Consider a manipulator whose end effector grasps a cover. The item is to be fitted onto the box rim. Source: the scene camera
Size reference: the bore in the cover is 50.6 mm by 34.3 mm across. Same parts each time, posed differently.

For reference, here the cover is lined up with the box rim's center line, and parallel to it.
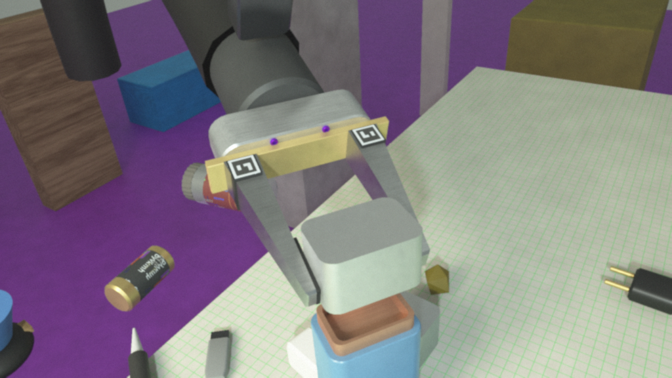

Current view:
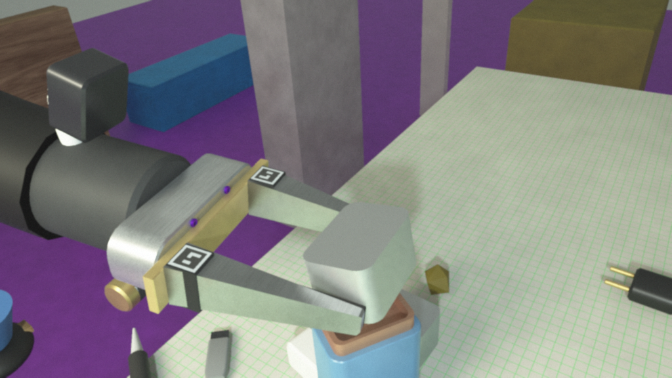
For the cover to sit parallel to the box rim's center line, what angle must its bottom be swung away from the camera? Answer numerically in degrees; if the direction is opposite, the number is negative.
4

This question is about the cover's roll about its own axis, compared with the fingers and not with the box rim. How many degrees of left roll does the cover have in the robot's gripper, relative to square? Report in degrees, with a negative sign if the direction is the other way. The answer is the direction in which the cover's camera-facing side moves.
9

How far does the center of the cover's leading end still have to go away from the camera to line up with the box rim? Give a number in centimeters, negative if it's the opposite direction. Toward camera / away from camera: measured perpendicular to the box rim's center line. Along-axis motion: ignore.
0.1

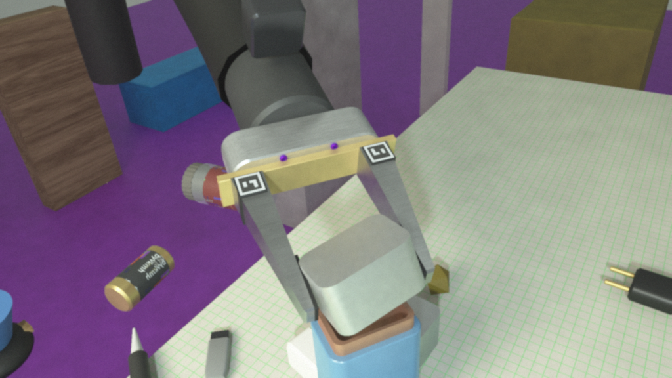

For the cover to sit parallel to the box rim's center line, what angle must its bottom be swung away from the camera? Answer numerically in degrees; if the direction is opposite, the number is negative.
5

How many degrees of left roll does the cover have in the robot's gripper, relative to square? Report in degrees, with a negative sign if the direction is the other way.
-6

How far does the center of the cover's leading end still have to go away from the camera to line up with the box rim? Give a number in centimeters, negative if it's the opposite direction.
-0.2

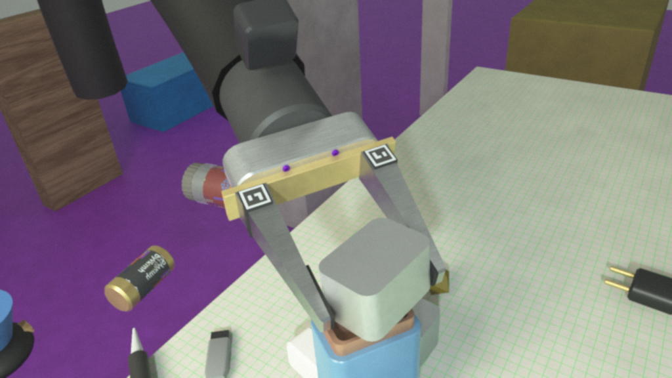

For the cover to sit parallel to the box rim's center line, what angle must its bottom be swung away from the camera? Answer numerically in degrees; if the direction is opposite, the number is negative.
-1

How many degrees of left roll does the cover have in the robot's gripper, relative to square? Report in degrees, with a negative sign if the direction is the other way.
-23

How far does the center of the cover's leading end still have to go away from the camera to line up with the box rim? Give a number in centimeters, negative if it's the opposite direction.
-0.3

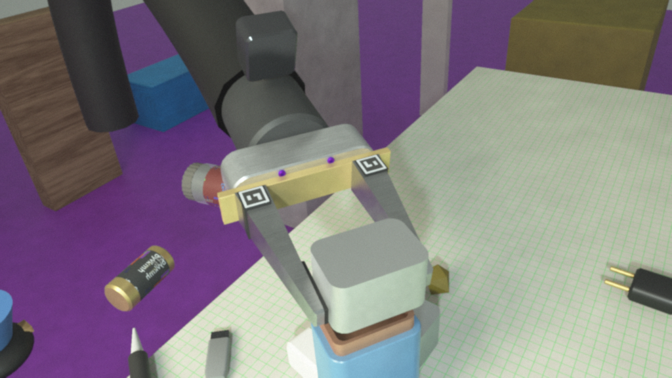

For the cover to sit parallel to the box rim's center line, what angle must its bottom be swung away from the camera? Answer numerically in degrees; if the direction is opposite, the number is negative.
-2

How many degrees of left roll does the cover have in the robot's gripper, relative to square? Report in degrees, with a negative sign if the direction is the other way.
0

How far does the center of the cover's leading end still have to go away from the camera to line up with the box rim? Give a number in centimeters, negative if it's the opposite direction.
-0.2

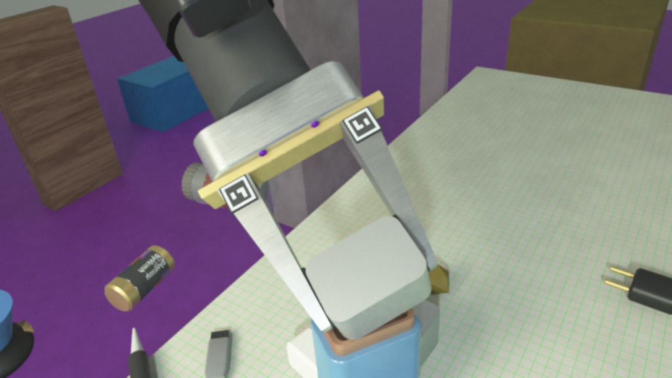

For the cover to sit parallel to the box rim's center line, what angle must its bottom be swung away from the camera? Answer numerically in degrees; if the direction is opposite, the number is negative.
-25

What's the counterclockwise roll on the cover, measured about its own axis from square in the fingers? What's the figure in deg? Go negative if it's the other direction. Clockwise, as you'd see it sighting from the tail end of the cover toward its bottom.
0

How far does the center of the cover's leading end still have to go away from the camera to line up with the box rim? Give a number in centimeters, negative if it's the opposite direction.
-0.3
